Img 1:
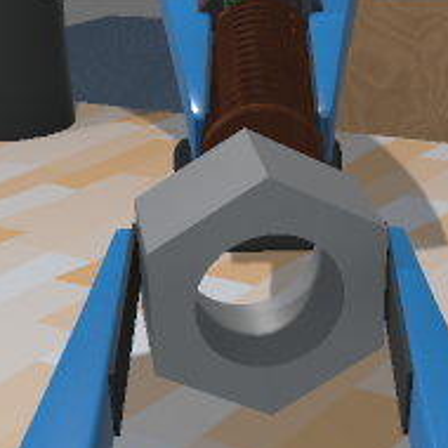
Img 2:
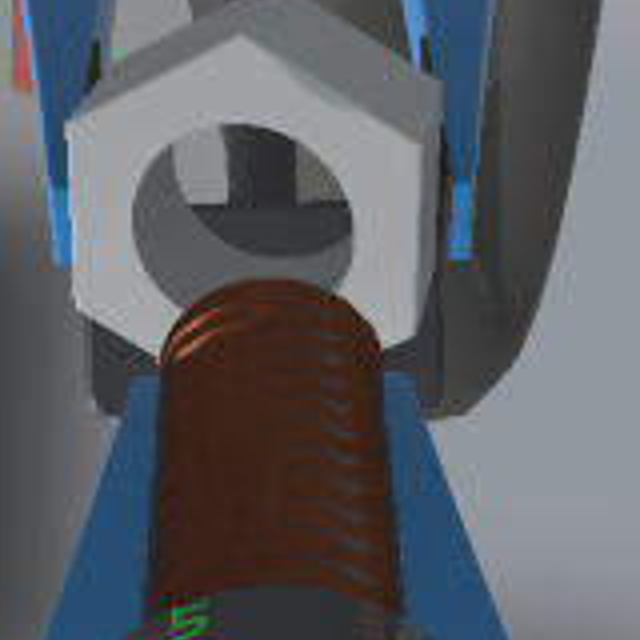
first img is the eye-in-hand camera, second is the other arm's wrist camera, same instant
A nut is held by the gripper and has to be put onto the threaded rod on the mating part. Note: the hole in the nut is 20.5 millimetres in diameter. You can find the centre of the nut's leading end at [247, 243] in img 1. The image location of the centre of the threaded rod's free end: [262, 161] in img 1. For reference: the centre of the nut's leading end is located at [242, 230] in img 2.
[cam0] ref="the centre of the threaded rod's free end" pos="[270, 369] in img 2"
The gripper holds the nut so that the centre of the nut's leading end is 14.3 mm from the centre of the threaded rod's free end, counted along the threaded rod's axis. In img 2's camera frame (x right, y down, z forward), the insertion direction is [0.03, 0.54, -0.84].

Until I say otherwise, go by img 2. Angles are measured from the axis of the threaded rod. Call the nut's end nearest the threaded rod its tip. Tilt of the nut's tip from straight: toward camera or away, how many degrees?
Toward, 6°
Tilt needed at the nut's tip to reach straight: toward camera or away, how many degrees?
Away, 6°
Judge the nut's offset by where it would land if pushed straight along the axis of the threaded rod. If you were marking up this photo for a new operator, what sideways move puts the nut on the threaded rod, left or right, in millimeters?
Right, 2.5 mm
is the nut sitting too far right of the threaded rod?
no
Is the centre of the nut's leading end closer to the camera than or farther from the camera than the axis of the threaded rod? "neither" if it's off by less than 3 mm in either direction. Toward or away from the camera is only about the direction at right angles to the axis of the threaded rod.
closer
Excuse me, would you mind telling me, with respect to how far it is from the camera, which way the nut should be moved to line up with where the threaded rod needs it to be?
Farther from the camera
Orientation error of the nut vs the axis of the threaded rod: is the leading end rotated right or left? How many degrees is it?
left, 11 deg
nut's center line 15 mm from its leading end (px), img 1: [267, 295]
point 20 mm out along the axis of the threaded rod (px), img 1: [263, 234]
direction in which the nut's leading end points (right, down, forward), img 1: [-0.19, -0.42, 0.89]
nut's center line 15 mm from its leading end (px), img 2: [272, 170]
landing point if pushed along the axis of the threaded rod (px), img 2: [241, 315]
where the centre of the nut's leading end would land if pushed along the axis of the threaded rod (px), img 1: [247, 192]
